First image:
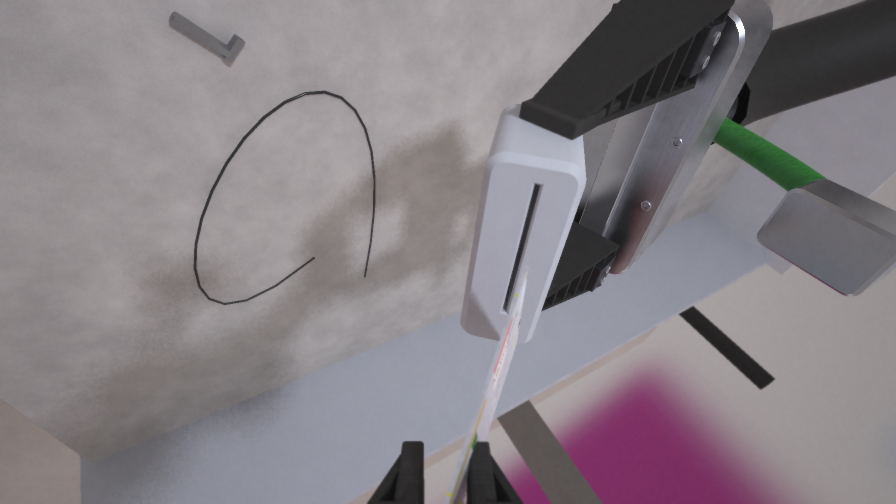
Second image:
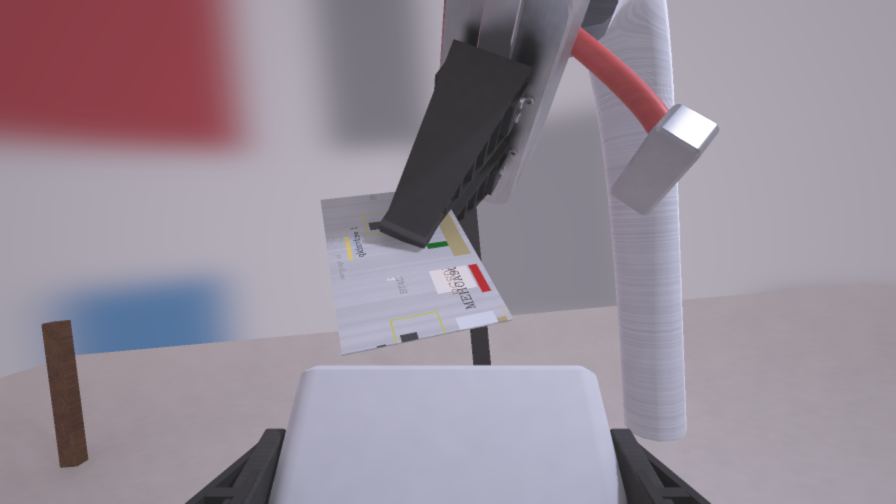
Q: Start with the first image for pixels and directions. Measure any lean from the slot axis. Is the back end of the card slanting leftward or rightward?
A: It slants leftward.
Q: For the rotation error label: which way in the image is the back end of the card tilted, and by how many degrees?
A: Left, 10.7°
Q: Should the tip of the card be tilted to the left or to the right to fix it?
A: The tip should be tilted to the left.
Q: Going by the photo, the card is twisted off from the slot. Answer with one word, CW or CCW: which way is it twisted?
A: CCW
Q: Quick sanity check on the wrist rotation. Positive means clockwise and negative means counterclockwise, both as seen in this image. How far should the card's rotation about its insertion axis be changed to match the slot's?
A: 4.6°
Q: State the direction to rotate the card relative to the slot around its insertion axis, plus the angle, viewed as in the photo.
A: clockwise, 4.6°
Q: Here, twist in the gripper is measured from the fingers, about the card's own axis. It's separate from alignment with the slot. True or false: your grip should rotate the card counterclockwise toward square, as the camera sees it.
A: False
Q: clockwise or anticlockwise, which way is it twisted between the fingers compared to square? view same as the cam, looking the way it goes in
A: anticlockwise
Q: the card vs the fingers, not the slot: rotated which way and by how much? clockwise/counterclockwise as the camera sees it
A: counterclockwise, 5.4°
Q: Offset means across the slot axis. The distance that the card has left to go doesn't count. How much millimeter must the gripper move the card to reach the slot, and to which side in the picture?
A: 2.5 mm to the left
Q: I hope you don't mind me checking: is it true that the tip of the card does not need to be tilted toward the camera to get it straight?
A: Yes
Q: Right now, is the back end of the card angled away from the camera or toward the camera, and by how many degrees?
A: Away from the camera, 16.5 degrees
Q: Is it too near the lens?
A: No
